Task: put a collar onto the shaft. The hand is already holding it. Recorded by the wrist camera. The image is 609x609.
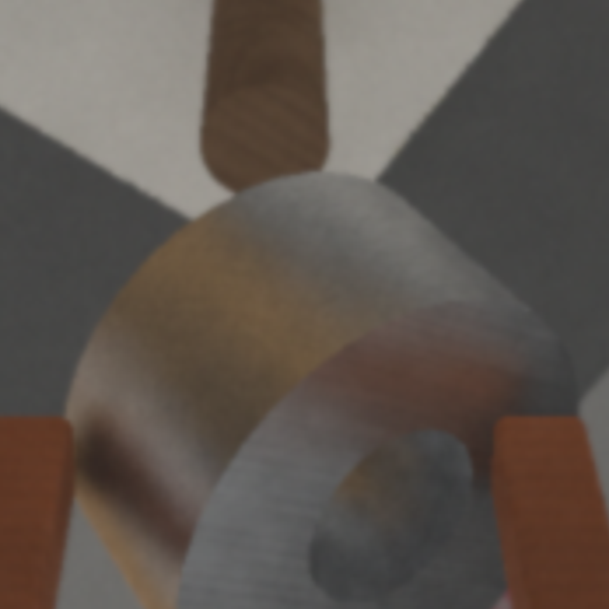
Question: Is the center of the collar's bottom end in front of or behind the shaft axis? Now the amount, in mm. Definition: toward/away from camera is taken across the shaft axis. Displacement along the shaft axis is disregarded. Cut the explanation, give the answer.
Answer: 2 mm in front
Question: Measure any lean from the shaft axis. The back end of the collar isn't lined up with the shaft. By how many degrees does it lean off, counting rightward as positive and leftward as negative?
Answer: +31.5°
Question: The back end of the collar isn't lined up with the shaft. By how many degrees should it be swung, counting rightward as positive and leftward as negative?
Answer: -31.5°
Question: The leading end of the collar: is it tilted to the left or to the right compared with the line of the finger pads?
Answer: Left
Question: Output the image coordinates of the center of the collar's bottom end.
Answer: (261, 365)
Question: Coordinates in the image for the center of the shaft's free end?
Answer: (264, 144)
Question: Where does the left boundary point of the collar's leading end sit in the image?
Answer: (62, 444)
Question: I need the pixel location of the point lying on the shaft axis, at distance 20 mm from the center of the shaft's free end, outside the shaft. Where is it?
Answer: (262, 256)
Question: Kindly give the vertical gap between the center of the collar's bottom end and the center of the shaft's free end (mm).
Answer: 38
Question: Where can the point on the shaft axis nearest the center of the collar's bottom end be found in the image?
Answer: (259, 381)
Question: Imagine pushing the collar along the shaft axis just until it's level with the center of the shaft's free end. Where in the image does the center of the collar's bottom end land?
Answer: (265, 130)
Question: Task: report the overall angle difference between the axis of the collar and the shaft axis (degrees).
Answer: 31.5
